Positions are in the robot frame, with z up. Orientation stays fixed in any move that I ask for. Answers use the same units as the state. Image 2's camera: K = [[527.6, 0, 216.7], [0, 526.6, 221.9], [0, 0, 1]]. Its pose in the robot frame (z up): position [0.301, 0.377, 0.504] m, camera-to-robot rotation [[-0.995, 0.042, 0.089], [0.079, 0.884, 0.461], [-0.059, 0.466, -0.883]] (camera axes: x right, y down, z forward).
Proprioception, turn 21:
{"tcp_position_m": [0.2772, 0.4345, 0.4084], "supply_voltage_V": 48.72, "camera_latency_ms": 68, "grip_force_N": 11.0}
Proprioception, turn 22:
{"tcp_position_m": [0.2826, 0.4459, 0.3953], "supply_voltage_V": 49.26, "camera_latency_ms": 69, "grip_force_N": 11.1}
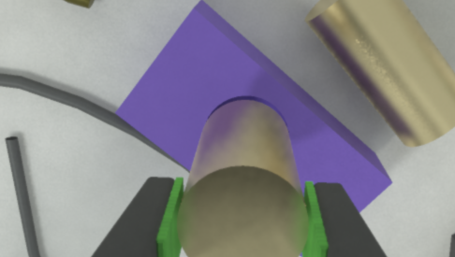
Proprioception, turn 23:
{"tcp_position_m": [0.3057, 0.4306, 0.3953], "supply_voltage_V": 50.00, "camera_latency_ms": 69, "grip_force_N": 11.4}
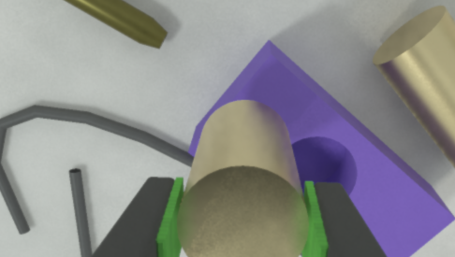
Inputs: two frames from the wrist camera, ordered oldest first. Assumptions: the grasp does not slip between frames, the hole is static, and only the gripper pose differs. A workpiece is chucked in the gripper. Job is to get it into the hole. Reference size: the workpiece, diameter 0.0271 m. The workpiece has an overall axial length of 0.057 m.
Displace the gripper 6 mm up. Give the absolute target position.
[0.3057, 0.4306, 0.4013]

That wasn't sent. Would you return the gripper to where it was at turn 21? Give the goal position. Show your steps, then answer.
Now at [0.3057, 0.4306, 0.3953]
Move by [-0.0285, 0.0039, 0.0131]
x: 0.3057 - 0.0285 = 0.2772
y: 0.4306 + 0.0039 = 0.4345
z: 0.3953 + 0.0131 = 0.4084
=> [0.2772, 0.4345, 0.4084]

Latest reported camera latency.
69 ms
